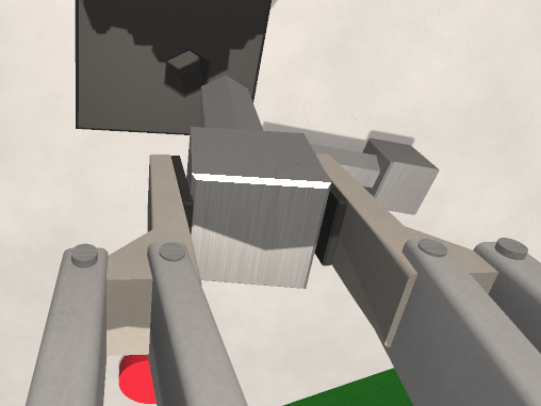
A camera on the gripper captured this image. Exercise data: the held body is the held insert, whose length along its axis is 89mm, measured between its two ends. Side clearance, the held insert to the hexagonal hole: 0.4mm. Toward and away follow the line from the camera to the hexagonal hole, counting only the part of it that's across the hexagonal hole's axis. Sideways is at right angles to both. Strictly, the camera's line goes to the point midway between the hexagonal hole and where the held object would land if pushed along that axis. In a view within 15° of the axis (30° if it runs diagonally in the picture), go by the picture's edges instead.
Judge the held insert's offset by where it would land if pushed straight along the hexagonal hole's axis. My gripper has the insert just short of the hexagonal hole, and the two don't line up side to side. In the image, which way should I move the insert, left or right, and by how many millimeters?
Left, 10.7 mm
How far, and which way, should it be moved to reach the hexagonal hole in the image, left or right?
10.7 mm left
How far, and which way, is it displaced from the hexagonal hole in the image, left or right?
10.7 mm right
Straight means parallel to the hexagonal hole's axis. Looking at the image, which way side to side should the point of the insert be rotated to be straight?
Left
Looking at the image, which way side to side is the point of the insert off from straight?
Right
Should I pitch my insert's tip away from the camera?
No.
